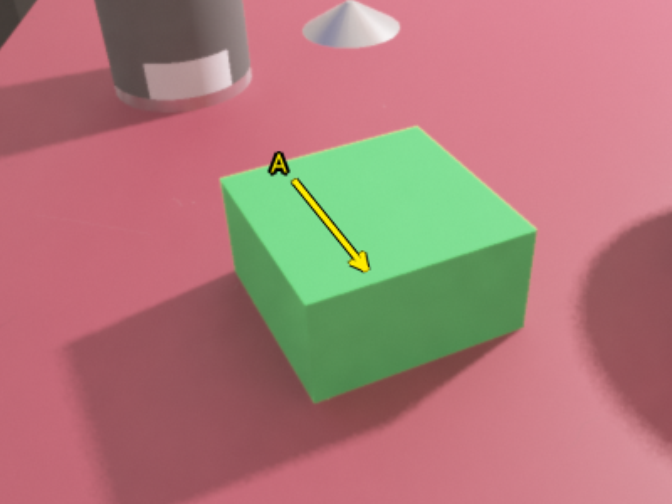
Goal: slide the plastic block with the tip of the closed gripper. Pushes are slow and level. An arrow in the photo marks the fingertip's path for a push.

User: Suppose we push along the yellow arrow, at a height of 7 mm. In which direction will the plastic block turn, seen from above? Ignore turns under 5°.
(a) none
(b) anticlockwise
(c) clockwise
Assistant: a
